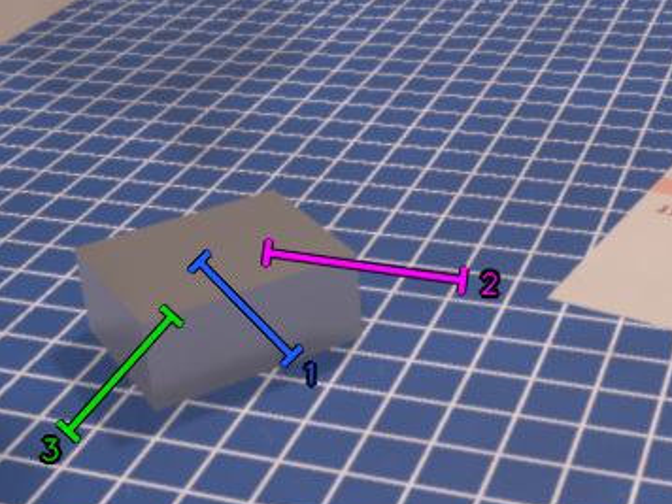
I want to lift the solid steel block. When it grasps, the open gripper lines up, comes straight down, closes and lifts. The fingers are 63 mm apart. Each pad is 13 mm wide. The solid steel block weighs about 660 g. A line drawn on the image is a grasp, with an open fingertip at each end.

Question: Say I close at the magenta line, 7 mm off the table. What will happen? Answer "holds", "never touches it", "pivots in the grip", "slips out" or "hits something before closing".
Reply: hits something before closing
